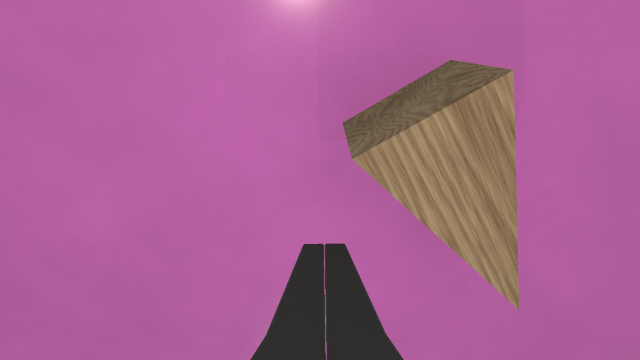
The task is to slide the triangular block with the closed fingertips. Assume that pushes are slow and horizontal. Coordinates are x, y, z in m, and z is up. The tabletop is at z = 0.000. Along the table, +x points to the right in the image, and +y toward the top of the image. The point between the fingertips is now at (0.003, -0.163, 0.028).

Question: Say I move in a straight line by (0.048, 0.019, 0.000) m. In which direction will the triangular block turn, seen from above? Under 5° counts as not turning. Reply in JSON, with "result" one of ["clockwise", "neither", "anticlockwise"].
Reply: {"result": "anticlockwise"}

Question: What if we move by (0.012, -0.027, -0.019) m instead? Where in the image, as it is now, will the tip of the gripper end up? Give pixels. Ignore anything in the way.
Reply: (351, 285)
